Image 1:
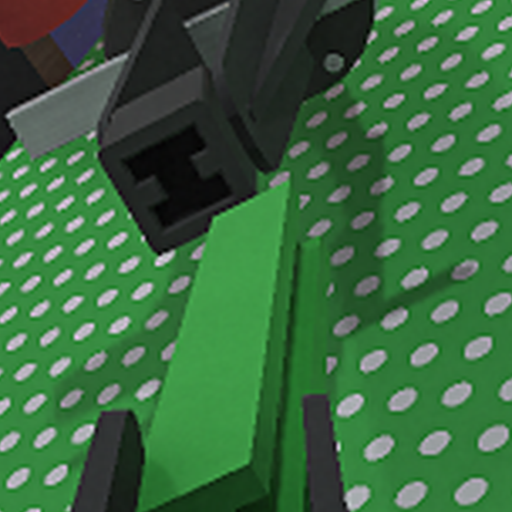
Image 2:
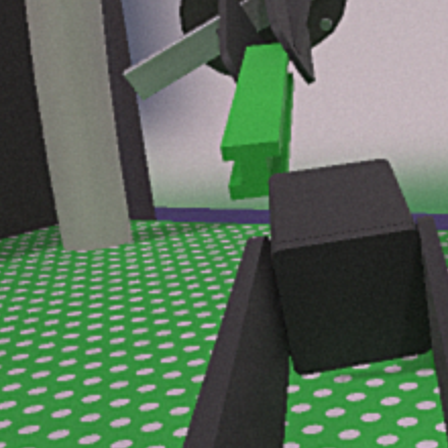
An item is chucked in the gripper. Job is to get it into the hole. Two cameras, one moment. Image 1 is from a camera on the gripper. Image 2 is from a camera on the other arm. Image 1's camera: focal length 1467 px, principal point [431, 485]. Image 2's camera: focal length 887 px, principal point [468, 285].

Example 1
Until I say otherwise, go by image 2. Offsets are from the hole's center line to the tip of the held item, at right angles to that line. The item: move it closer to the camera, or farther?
Closer
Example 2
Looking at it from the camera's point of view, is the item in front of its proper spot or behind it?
behind
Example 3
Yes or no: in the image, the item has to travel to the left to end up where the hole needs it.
No
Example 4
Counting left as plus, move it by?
-13.9 mm
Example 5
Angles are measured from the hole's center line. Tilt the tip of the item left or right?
Right
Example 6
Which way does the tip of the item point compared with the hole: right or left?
Left
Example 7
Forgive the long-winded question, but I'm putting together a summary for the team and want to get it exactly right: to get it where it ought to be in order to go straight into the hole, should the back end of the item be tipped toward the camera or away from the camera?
Away
